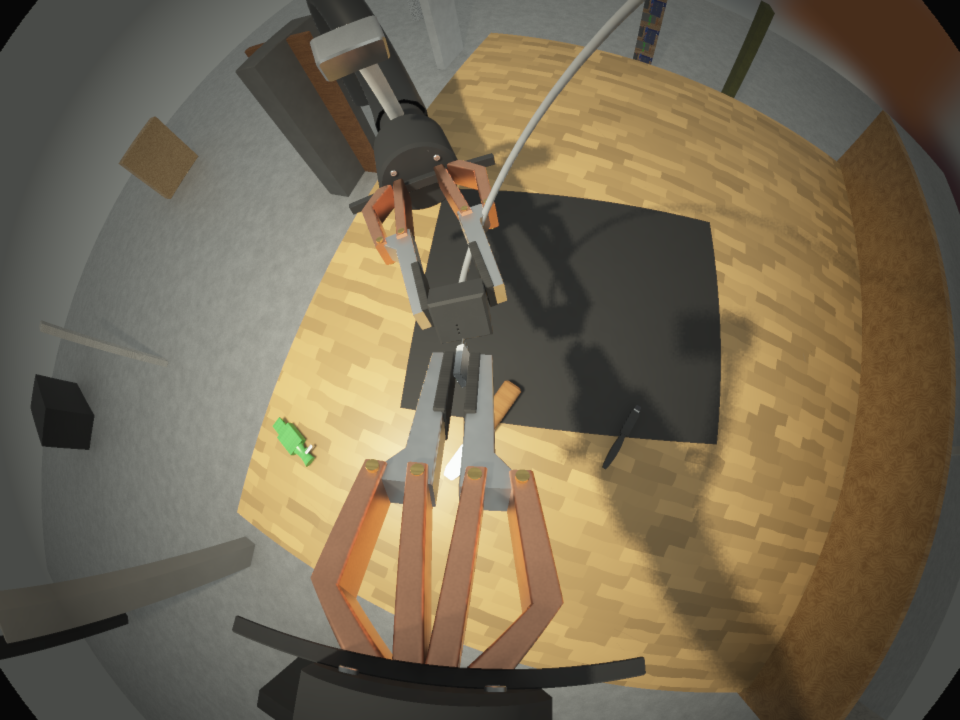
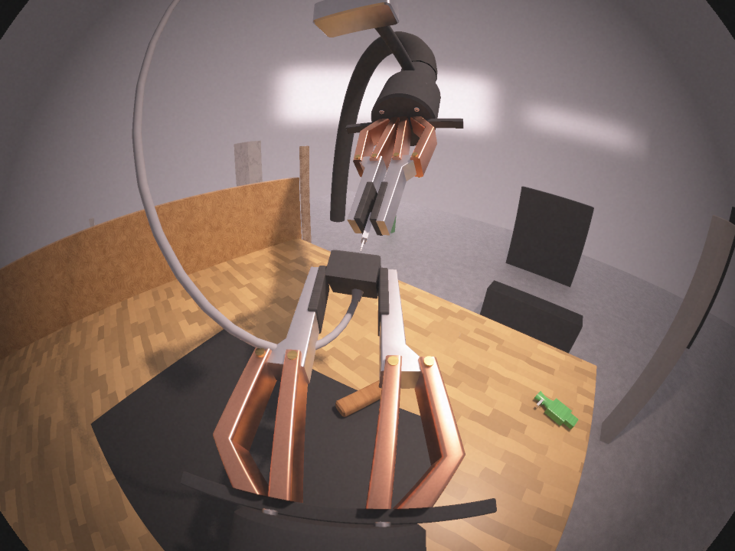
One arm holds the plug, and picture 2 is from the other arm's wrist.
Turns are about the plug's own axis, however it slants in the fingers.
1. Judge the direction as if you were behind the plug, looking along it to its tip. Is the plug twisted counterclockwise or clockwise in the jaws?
Counterclockwise
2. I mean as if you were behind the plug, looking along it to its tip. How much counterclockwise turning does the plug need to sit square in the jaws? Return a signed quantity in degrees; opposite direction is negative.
-26
